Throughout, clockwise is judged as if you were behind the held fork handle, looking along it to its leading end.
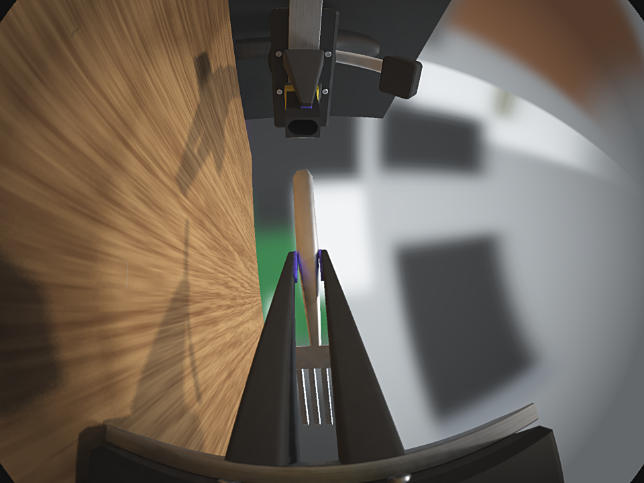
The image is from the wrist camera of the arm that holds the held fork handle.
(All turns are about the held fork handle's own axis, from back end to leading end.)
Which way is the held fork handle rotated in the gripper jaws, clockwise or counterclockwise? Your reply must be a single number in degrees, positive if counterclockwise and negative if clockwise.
9.8
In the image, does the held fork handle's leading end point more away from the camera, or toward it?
Away
